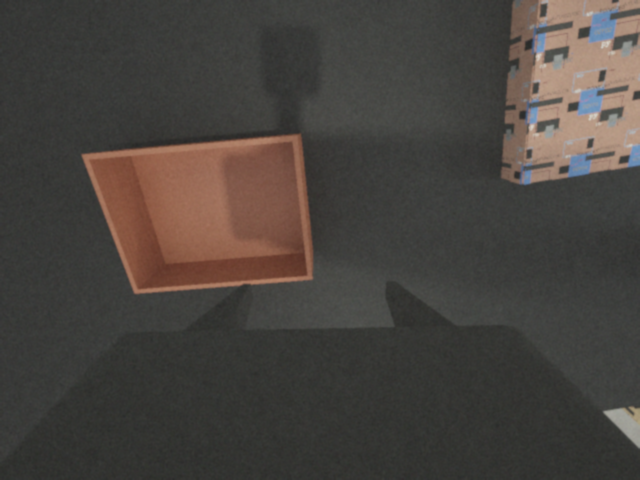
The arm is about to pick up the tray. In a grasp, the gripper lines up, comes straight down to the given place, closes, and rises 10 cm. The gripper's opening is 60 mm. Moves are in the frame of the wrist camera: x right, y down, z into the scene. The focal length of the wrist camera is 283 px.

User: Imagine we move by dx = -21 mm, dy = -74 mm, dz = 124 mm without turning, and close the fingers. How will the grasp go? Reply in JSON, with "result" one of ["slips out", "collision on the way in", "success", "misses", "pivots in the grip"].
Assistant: {"result": "success"}

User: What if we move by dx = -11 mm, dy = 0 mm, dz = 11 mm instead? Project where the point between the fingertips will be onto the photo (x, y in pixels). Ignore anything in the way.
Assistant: [295, 285]

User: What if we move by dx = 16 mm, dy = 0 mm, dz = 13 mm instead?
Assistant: [350, 285]

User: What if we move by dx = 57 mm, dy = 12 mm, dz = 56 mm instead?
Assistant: [407, 292]

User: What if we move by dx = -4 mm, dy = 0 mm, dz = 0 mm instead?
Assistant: [310, 290]
